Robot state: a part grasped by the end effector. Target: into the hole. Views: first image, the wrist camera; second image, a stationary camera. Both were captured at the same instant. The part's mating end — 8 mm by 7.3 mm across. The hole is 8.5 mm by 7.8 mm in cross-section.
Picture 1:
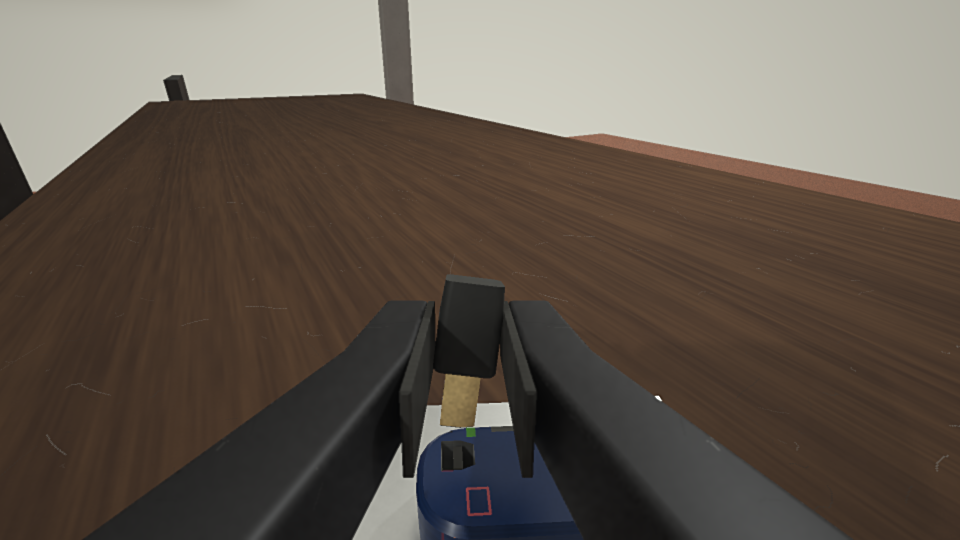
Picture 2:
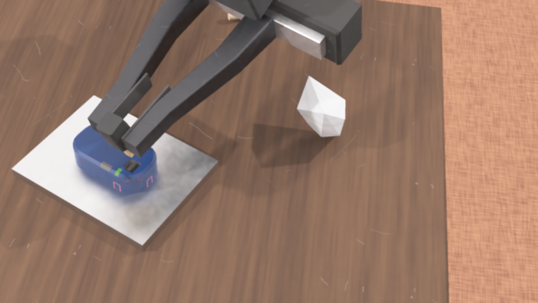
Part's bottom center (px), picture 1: [457, 419]
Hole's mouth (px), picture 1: [457, 454]
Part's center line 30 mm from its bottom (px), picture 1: [474, 283]
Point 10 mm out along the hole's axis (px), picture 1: [457, 423]
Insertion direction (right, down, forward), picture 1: [0.00, 0.89, 0.45]
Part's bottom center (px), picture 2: [131, 149]
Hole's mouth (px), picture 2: [131, 165]
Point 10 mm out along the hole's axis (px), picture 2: [129, 154]
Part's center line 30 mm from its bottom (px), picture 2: [109, 123]
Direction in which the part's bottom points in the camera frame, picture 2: [0.25, 0.47, 0.85]
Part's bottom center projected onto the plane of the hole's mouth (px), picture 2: [133, 164]
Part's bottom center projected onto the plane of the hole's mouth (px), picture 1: [457, 460]

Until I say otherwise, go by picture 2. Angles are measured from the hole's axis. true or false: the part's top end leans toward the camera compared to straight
true

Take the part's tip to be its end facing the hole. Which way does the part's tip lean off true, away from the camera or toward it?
Away

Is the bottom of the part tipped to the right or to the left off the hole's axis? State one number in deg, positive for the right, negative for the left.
19.4

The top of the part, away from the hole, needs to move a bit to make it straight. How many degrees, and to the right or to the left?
19.4° to the right

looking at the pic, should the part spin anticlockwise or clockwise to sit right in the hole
anticlockwise

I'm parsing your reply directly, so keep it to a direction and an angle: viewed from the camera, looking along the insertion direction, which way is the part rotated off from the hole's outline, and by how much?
clockwise 3.0°

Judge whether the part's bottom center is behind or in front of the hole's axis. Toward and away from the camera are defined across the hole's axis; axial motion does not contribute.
Behind

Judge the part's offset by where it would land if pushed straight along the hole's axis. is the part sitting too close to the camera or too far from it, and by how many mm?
too far from the camera, 1 mm
